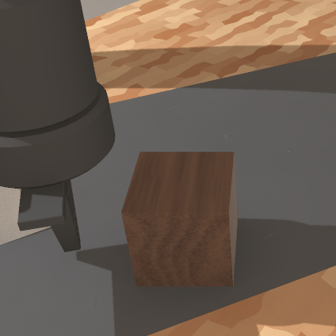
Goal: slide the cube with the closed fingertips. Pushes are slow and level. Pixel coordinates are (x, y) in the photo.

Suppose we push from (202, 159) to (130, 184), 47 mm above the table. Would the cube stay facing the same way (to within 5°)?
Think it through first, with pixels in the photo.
In the photo, it goes mostly left.
The center of mass is at (185, 218). Projected to the push's height, it's at (183, 198).
The push's line passes above the center of mass.
Pushing left, above the center of mass, turns it counterclockwise.
Answer: No
